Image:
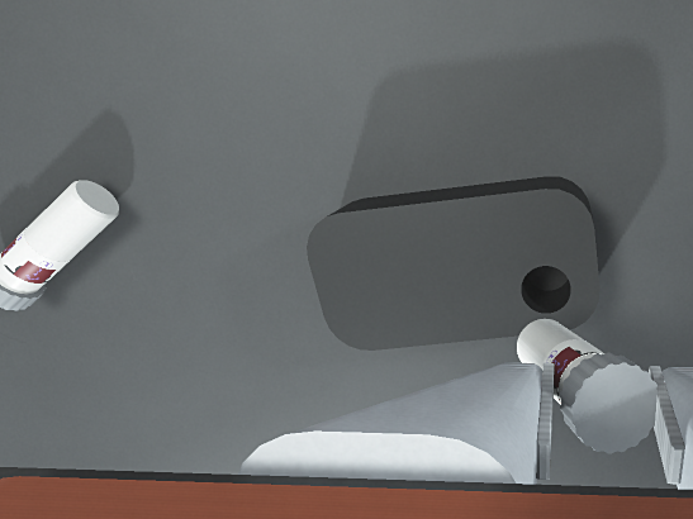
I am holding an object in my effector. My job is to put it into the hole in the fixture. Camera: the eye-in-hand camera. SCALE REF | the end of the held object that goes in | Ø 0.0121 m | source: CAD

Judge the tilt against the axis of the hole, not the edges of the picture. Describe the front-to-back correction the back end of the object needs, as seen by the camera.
Leaning away from the camera

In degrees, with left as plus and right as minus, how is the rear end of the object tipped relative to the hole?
-17°

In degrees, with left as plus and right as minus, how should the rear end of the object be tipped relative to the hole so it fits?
+17°

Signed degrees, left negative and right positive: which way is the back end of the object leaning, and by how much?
+17°

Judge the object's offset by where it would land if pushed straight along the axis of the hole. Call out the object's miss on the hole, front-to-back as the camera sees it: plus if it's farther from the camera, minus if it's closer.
+4.5 mm

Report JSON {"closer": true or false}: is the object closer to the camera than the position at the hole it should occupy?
{"closer": false}
